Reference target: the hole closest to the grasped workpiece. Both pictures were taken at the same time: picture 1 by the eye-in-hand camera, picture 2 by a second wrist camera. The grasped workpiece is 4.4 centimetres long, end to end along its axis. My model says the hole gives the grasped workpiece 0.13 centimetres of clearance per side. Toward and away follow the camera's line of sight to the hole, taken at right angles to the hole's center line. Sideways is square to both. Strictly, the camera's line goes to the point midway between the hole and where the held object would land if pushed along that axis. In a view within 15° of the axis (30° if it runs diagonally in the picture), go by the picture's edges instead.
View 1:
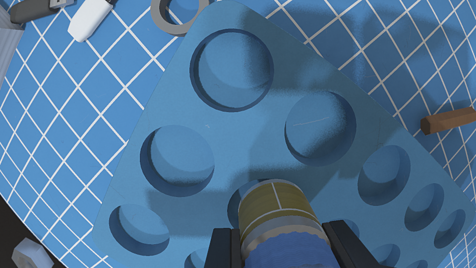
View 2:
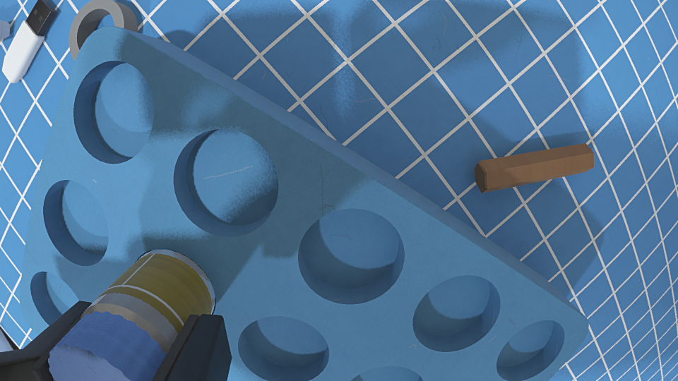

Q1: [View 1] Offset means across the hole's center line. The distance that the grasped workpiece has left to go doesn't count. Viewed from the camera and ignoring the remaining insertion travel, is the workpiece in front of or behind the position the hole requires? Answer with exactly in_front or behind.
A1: in_front

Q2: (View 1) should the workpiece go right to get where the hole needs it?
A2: no

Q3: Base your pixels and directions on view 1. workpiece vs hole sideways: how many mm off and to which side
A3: 4 mm, right

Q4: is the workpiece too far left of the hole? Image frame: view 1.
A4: no
